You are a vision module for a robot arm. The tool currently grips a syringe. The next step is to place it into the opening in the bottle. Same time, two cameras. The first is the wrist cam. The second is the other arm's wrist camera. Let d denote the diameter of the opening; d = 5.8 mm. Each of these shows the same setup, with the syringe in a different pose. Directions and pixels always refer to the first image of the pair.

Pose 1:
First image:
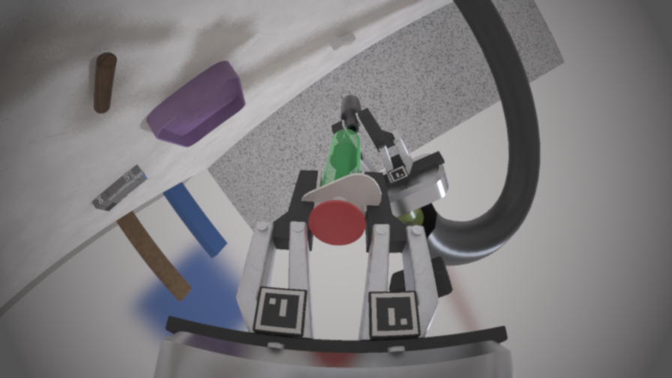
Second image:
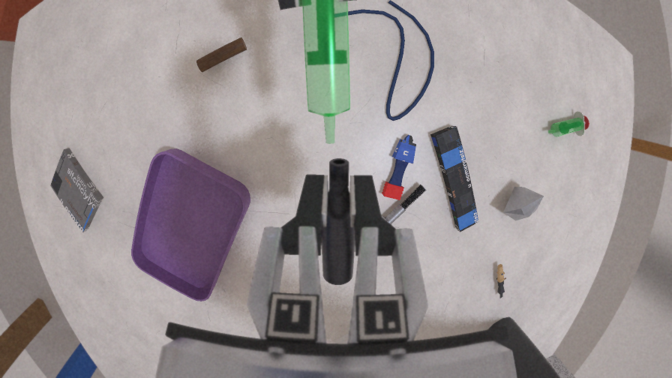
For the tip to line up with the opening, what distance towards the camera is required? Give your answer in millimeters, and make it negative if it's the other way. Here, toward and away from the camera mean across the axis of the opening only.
0.2
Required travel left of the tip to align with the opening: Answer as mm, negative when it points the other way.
-4.6

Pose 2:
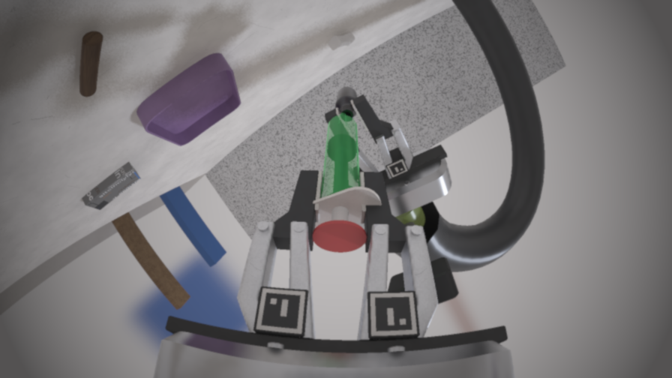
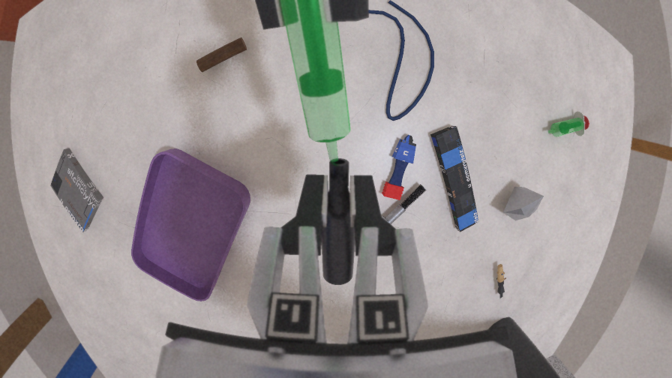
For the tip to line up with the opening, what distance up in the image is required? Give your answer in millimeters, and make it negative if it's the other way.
-0.2
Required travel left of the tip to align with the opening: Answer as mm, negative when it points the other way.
-3.1

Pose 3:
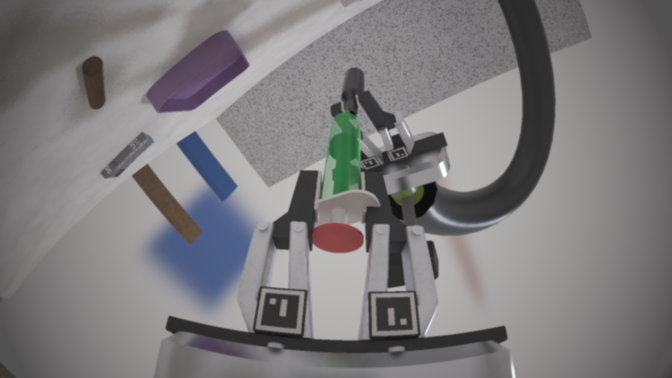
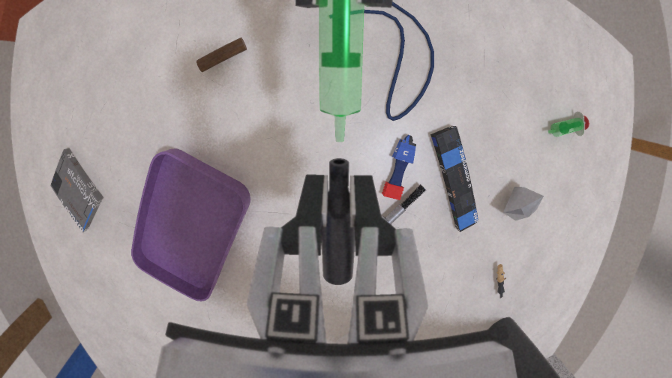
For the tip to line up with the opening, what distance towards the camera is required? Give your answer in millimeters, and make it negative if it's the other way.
-5.9
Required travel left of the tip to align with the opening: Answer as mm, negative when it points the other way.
-3.5

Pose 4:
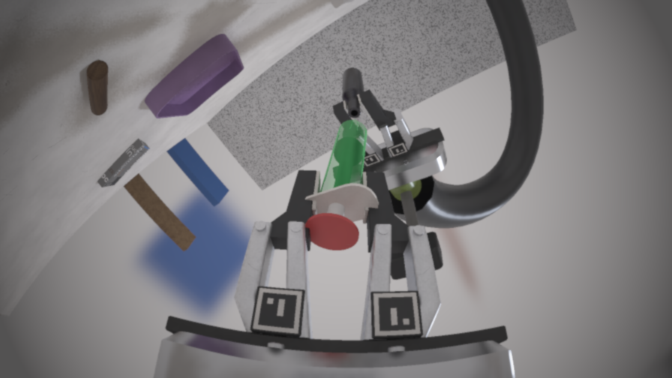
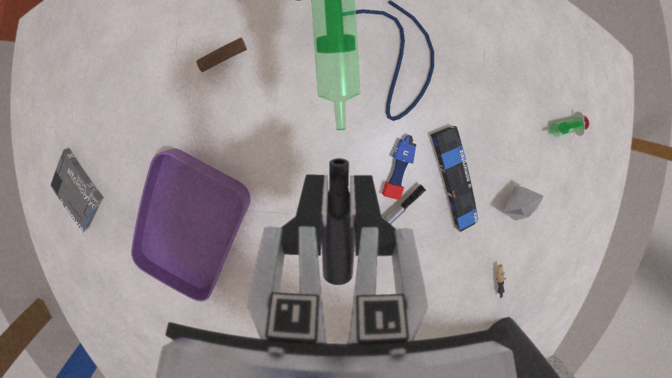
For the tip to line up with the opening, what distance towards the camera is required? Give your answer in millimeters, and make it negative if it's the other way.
-1.5
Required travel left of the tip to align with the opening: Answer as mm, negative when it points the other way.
0.2
